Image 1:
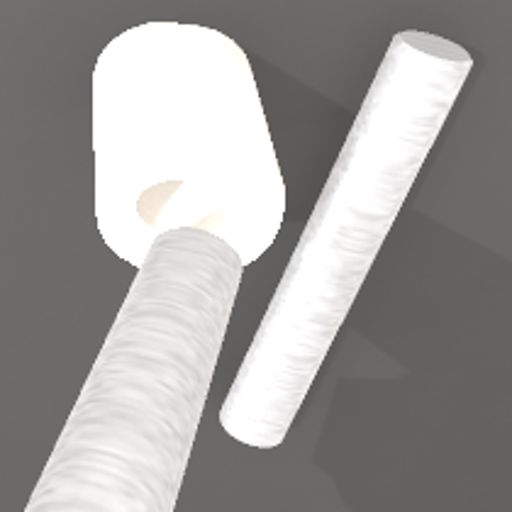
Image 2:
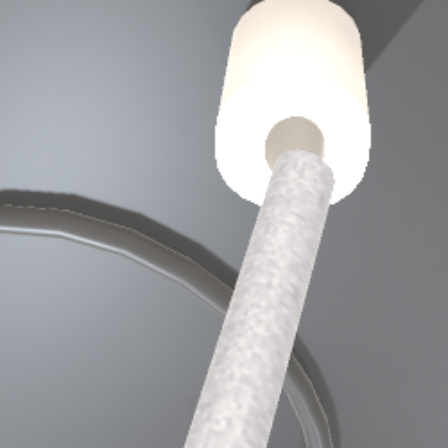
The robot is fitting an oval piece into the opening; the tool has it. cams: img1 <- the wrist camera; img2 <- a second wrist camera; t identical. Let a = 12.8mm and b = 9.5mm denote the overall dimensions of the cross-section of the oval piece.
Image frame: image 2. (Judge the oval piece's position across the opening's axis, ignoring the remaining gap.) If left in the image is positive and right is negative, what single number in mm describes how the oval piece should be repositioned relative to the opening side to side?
+1.8 mm

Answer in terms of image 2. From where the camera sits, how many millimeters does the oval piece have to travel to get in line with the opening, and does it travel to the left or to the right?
1.8 mm, to the left

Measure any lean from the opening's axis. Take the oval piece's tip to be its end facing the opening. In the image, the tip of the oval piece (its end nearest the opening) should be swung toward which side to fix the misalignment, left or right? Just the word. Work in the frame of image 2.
left

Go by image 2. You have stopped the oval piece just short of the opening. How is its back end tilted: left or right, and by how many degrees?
Left, 12°

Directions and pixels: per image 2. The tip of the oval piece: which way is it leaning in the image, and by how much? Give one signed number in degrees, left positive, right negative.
-12°

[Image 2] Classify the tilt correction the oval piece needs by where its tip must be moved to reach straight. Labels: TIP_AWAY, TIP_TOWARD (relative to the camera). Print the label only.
TIP_AWAY

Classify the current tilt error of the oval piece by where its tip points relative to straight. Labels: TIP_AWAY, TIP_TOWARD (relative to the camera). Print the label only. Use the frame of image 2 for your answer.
TIP_TOWARD

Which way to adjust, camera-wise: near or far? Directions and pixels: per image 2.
Far.

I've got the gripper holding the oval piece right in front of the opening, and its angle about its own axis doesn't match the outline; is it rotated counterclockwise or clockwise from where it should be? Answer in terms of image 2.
It's rotated 4° counterclockwise from where it should be.
